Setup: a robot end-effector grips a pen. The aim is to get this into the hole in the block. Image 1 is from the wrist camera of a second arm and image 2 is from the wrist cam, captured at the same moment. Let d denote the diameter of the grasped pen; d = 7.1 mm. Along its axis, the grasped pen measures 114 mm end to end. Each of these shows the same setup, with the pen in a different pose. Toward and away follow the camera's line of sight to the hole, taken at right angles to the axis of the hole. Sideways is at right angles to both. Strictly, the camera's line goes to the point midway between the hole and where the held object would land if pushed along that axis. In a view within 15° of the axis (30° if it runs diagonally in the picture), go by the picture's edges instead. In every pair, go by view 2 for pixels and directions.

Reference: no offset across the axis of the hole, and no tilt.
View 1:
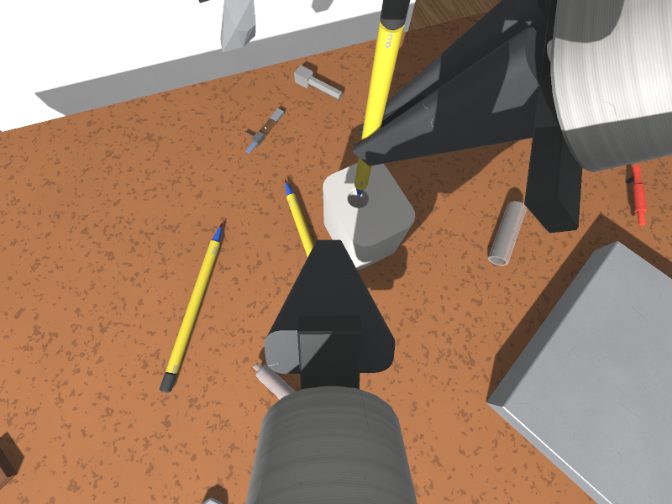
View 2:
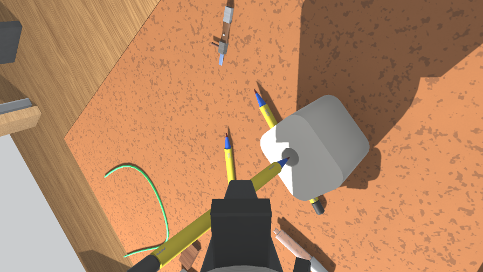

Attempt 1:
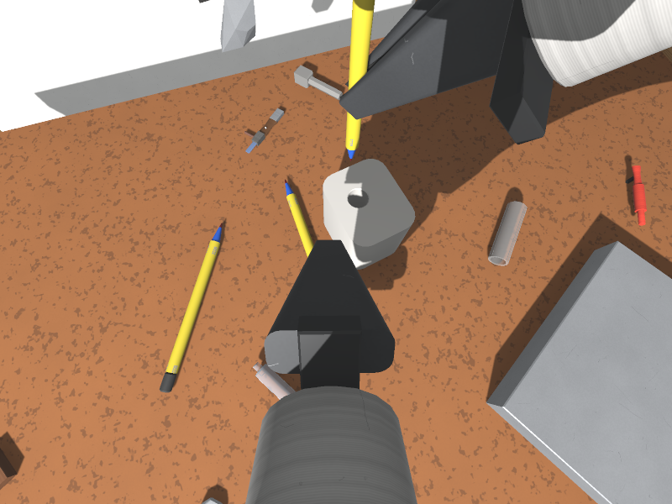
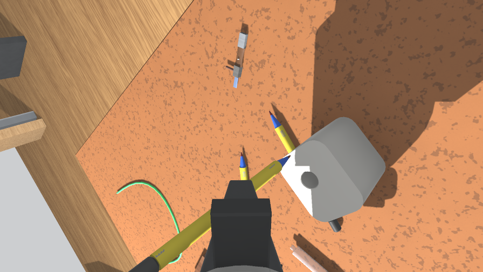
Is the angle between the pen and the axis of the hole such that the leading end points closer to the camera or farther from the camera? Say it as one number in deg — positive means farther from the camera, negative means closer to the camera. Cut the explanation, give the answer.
-2
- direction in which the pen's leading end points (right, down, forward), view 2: [0.62, -0.37, 0.69]
